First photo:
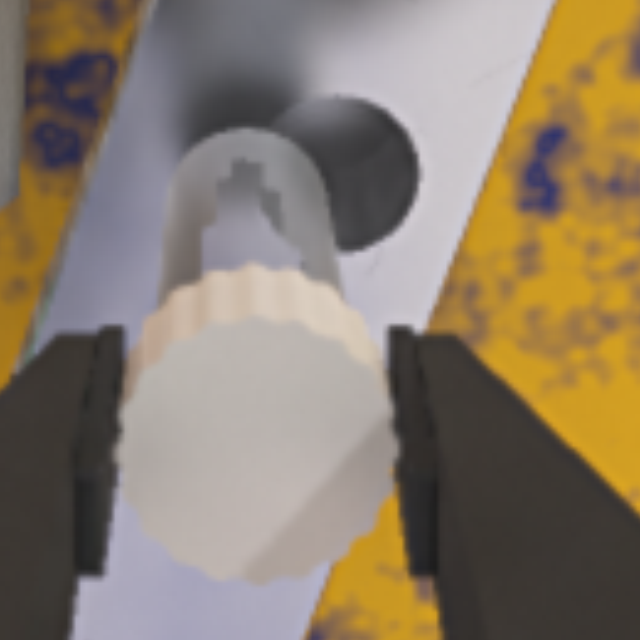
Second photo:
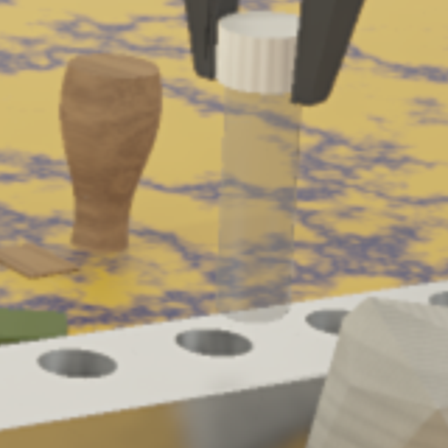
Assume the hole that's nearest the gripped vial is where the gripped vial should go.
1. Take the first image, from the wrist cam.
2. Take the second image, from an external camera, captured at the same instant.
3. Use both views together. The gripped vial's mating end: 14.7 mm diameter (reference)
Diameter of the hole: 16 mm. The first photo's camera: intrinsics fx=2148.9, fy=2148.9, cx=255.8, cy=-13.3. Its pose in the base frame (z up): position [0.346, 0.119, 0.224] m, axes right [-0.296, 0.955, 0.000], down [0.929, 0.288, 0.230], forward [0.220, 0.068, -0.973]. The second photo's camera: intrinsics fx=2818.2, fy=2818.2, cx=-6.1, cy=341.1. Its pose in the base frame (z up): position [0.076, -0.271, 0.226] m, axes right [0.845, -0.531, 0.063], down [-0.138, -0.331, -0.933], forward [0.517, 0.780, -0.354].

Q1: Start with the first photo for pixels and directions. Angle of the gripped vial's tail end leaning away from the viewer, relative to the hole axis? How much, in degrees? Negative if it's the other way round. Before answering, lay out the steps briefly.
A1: If it were straight, the gripped vial would be seen about 19° from end-on
It's seen about 16° from end-on
Its tail end leans 19 - 16 = 3° toward the viewer, so its tip points away from the viewer
Answer: -3
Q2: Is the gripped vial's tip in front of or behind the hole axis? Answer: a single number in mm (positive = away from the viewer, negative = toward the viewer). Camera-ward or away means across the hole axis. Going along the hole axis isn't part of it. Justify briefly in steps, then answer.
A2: The first photo: tip at x=246, y=204, hole at x=336, y=175
The second photo: tip at x=252, y=310, hole at x=214, y=342
Let g be the gap along the axis, d the offset away from the first photo's camera, and s the offset to the right in the first photo
s ≈ -8.5 mm
In the first photo it looks 1.7 mm out along the axis: 0.32 g + 0.95 d + 0.06 s = 1.7
In the second photo it looks 7.0 mm out along the axis: 0.94 g + 0.3 d + 0.18 s = 7.0
Solving: g = 9.3 mm, d = -0.8 mm
Answer: -0.8
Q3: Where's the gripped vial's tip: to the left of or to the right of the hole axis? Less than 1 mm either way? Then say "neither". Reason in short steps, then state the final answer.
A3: Tip at x=246, y=204, hole at x=336, y=175
Gap along the axis ≈ 9.3 mm
Pushed straight in, it lands at x=246, y=172
Its miss has a component of 89.6 px to the left
Scale that way ≈ 10.48 px/mm
Offset = 89.6 / 10.48 = 8.5 mm
Answer: Left
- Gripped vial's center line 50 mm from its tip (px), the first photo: x=255, y=403
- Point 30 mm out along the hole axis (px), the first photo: x=349, y=290
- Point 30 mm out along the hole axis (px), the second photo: x=228, y=200
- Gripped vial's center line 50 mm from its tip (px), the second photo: x=265, y=67
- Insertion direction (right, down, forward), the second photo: [-0.06, 0.93, 0.35]
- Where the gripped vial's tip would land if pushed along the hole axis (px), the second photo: x=248, y=354
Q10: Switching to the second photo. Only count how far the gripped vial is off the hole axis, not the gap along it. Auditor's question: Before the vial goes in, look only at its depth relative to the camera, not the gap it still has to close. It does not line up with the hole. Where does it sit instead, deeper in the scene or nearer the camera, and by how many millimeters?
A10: Nearer the camera, 5.0 mm
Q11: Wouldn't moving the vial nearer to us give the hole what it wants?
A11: No
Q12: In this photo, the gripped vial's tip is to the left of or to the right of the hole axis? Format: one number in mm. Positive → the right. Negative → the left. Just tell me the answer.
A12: 6.9
